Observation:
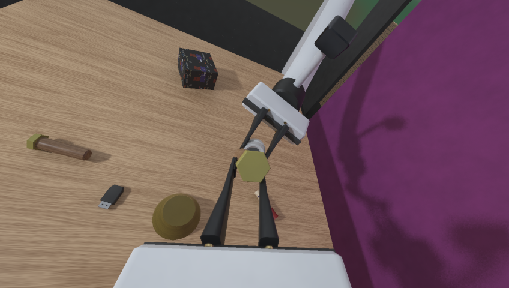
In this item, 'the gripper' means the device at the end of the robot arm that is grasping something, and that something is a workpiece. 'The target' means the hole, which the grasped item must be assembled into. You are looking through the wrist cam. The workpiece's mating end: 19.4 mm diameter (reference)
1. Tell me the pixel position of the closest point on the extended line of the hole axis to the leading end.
(252, 159)
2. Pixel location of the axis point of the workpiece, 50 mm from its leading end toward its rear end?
(248, 162)
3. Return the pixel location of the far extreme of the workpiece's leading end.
(240, 162)
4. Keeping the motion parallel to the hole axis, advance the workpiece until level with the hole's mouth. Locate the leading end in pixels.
(243, 152)
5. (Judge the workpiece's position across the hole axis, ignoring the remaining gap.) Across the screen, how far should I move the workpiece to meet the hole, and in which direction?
13.5 mm to the right
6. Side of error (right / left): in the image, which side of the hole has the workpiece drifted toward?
Left
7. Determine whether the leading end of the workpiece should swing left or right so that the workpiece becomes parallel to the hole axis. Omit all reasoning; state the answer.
right
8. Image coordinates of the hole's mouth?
(253, 155)
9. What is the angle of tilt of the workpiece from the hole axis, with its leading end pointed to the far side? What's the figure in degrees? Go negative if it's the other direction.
12
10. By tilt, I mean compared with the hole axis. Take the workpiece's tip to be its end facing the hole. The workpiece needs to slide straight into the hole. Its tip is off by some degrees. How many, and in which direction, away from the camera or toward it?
12 degrees, away from the camera.
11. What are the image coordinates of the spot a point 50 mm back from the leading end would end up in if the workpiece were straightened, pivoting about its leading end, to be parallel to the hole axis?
(236, 171)
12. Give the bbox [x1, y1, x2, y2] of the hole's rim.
[245, 147, 261, 163]
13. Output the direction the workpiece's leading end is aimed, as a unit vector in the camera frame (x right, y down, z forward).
[-0.22, -0.02, 0.98]
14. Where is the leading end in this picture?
(241, 156)
